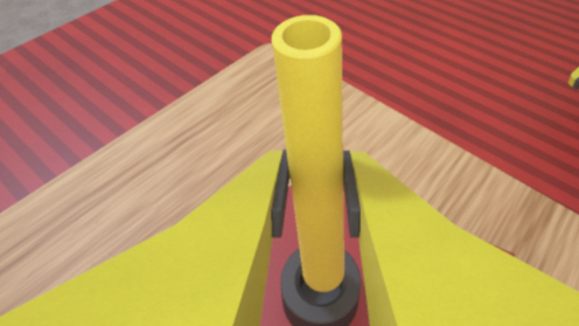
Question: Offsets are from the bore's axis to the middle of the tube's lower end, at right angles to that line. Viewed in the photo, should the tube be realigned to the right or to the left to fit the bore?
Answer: Left
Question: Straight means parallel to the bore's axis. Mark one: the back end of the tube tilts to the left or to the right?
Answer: left
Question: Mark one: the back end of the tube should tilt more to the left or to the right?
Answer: right
